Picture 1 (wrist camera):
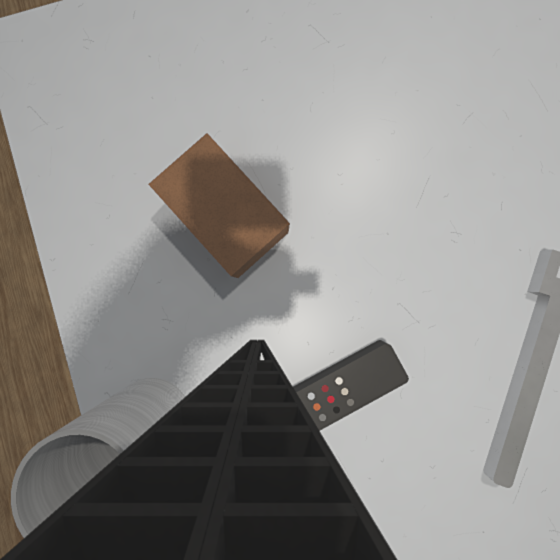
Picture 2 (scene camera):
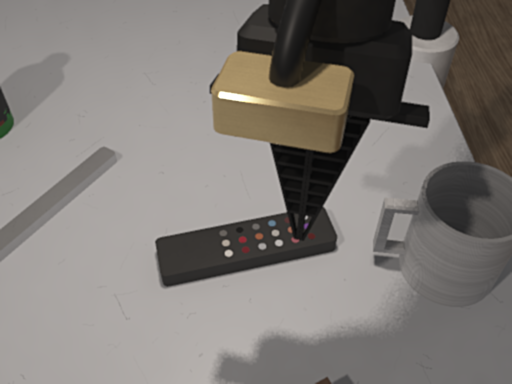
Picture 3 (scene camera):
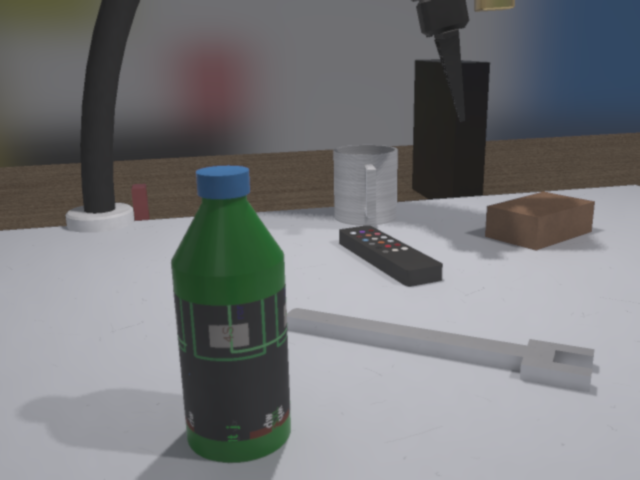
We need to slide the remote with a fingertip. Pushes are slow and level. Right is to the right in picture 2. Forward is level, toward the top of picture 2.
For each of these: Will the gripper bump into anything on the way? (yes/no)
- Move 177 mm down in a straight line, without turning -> yes
